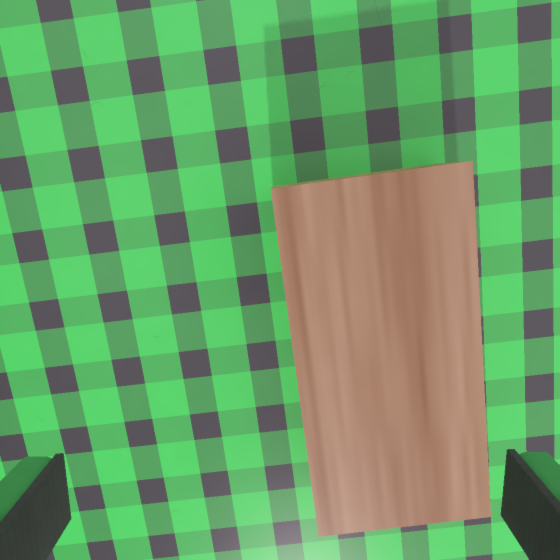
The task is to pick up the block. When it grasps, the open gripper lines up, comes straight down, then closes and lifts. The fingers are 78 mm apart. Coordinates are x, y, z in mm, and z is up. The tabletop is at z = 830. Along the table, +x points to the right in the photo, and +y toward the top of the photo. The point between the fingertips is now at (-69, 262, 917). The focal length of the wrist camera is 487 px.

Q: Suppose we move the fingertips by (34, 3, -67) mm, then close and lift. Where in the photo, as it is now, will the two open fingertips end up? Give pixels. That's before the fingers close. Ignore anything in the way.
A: (268, 344) and (518, 341)

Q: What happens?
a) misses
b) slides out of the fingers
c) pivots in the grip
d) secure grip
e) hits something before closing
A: d
